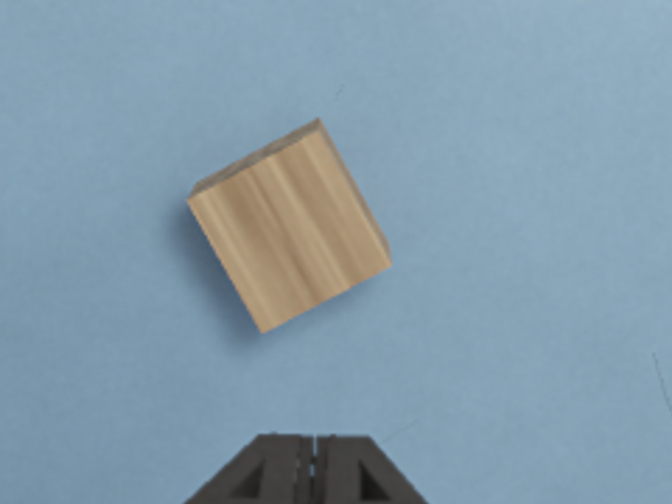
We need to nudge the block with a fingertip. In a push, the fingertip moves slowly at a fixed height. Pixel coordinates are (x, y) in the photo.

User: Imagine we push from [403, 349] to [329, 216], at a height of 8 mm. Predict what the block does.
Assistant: It slides, and turns counterclockwise by about 30° (seen from above).
